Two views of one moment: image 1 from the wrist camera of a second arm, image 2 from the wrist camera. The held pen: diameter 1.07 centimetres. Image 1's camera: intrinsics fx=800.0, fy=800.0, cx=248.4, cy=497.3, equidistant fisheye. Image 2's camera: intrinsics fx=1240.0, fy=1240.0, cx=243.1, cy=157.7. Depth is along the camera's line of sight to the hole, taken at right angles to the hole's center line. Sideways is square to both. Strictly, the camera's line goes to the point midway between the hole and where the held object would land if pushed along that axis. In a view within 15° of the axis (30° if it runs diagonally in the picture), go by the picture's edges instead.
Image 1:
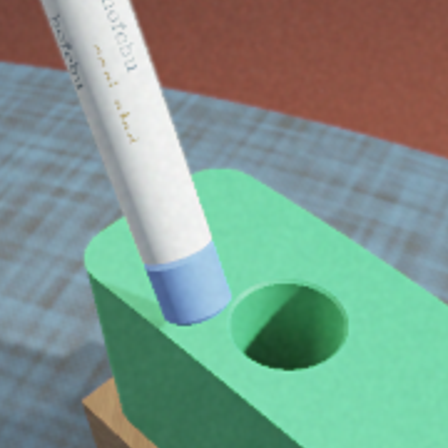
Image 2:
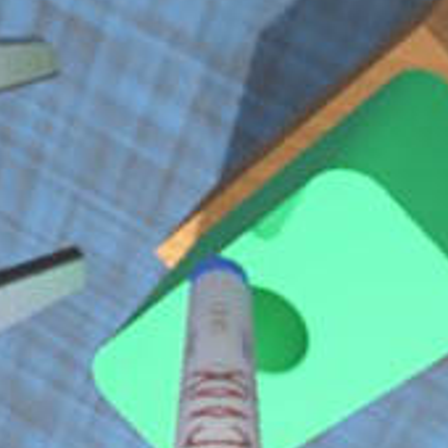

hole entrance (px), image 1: (287, 322)
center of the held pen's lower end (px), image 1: (199, 311)
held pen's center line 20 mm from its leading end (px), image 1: (155, 190)
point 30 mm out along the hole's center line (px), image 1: (293, 177)
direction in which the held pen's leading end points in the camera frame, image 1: [0.29, 0.76, 0.58]
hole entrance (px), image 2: (260, 330)
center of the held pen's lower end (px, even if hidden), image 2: (219, 284)
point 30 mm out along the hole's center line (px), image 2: (191, 431)
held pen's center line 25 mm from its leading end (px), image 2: (218, 329)
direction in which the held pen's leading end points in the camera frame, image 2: [-0.02, -0.18, 0.98]
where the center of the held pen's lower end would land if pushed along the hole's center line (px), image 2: (235, 262)
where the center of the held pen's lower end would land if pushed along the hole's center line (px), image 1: (202, 342)
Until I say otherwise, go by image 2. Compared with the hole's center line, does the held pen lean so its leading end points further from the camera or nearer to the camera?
further
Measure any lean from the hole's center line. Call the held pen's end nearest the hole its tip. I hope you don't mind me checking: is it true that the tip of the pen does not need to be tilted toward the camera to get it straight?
No
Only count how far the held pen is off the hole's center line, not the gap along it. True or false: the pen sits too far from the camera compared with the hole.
False
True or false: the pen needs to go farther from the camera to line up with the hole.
True
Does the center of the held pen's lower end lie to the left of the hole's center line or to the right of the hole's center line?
left
